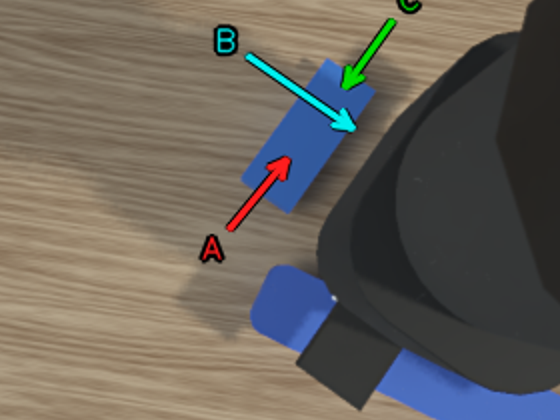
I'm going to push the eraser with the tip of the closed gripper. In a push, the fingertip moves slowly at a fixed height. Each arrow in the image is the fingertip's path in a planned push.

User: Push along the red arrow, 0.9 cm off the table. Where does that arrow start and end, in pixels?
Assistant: From (230, 228) to (286, 160)

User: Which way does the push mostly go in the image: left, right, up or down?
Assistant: up

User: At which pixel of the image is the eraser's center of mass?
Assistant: (307, 137)

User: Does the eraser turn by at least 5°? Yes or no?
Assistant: No
